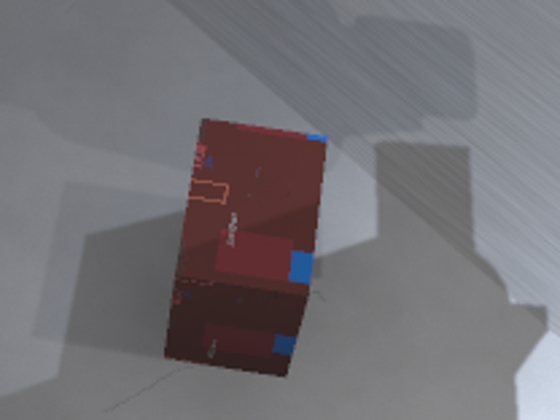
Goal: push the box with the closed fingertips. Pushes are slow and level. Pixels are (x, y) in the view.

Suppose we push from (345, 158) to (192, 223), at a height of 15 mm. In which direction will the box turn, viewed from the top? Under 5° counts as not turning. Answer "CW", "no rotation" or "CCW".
CCW
